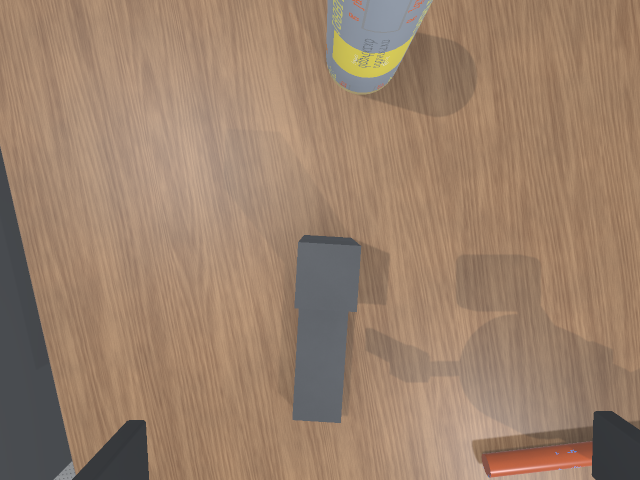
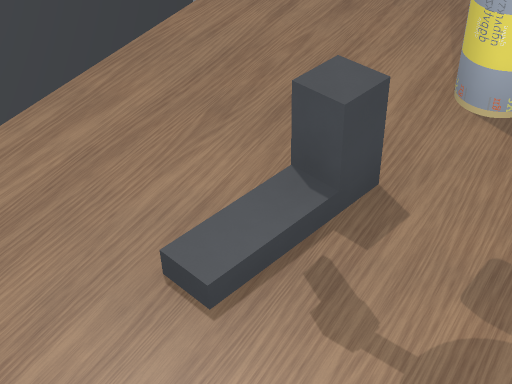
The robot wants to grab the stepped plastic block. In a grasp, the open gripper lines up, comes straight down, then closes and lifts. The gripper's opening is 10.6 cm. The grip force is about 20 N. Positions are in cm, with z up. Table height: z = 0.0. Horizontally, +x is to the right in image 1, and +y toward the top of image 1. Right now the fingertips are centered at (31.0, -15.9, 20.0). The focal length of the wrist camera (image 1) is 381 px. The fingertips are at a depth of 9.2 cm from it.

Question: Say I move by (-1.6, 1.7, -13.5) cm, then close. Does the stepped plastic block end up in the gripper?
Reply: Yes.

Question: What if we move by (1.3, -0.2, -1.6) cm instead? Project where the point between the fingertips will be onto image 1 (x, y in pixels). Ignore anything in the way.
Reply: (406, 418)

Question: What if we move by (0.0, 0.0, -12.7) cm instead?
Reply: (341, 311)

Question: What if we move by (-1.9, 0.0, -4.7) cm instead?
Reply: (300, 367)

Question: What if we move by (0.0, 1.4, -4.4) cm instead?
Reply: (353, 333)

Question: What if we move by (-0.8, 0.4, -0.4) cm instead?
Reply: (335, 419)
